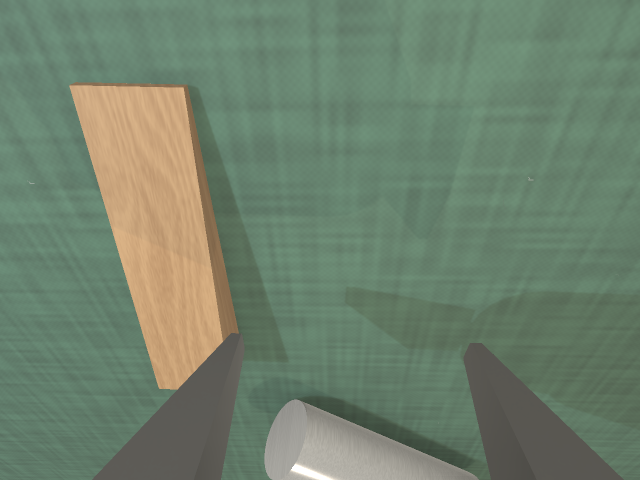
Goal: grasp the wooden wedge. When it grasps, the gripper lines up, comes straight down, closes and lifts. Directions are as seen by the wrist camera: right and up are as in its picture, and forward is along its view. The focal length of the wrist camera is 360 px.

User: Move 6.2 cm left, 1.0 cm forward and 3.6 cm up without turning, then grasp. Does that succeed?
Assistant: Yes.
